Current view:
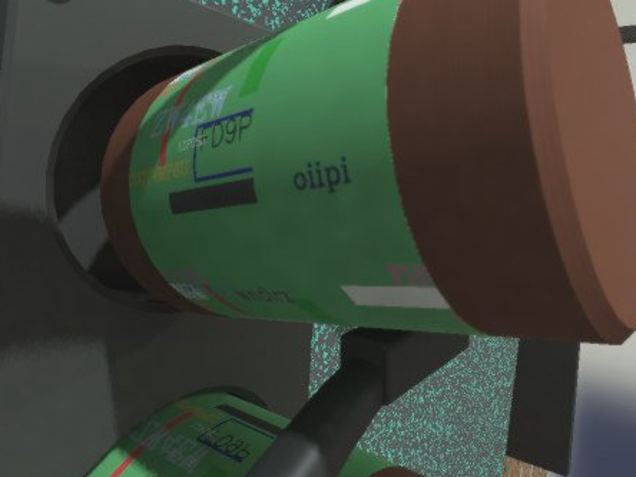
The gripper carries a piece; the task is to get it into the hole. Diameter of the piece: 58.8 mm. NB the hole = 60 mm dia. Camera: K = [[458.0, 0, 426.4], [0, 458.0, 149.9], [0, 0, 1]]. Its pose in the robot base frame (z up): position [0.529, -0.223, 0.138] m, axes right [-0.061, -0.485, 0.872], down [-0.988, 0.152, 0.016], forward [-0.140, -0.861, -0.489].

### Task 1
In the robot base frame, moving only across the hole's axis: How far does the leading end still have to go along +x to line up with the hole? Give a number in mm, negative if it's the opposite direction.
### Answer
3.3

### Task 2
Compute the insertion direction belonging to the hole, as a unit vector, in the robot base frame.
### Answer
[0.00, 0.00, -1.00]

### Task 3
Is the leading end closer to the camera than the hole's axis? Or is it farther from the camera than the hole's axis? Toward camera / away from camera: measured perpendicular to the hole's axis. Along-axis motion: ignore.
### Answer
Farther

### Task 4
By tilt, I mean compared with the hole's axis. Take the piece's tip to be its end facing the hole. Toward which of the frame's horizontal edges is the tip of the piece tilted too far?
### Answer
Toward the bottom edge

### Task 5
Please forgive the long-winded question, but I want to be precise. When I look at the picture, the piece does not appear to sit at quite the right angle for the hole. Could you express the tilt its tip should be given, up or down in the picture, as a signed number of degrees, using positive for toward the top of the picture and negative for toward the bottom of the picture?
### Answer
+9°

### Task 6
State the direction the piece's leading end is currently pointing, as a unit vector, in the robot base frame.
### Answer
[-0.17, -0.03, -0.98]

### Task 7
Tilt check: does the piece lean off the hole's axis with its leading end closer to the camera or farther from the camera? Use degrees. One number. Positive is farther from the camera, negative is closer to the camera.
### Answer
5

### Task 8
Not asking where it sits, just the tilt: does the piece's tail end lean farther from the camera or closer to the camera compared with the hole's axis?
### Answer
Closer
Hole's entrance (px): (203, 177)
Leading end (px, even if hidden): (231, 189)
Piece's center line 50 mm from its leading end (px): (392, 161)
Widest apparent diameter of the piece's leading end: 225 px
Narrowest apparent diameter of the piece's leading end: 206 px
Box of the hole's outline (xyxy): [58, 55, 293, 303]
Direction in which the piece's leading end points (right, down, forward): [-0.83, 0.15, 0.53]
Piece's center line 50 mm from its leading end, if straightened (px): (403, 203)
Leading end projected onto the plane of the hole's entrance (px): (217, 187)
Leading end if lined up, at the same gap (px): (217, 178)
